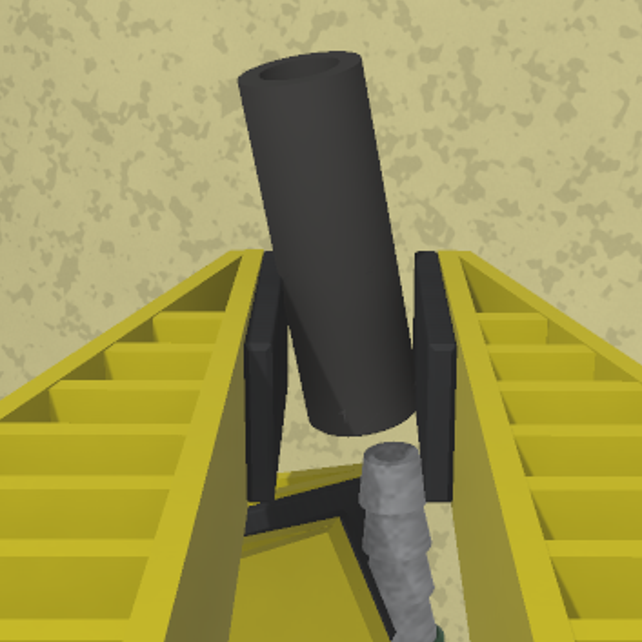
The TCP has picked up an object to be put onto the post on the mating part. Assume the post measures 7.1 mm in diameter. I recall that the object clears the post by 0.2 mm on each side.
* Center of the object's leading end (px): [364, 410]
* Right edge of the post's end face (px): [418, 451]
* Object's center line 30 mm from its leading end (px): [310, 125]
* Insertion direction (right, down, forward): [0.06, 0.94, 0.35]
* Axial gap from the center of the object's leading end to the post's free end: 4 mm
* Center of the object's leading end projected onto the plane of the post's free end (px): [367, 441]
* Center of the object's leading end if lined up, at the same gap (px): [389, 421]
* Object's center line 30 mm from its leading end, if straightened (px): [344, 117]

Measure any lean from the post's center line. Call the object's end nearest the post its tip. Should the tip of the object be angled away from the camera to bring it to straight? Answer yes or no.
no

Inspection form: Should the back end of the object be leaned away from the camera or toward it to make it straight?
The back end should be leaned 3° away from the camera.

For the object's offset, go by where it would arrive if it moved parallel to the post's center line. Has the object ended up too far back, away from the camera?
Yes

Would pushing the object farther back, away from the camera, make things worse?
Yes

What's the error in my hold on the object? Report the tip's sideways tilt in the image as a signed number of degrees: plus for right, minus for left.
6°

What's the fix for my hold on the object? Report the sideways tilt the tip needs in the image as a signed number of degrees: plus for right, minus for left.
-6°

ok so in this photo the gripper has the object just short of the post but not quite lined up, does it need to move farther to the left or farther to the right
farther to the right

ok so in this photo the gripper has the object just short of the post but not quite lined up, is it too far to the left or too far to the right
too far to the left
